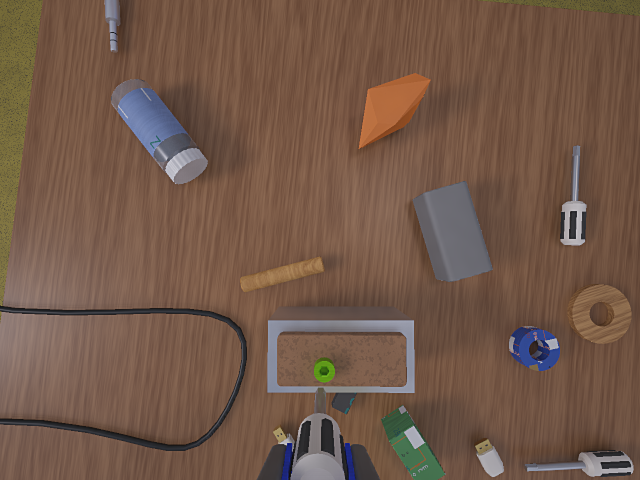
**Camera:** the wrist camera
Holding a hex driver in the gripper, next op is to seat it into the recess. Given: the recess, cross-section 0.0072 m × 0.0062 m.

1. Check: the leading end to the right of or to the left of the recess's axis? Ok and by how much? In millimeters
2.7 mm left

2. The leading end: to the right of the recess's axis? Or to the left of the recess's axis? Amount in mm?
2.7 mm left

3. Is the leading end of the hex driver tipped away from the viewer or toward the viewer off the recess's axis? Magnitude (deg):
4.1° away

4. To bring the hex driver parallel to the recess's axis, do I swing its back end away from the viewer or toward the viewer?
Away
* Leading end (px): (320, 392)
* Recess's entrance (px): (324, 371)
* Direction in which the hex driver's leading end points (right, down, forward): [0.02, 0.10, 0.99]
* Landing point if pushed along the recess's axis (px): (320, 371)
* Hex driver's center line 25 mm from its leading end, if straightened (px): (320, 411)
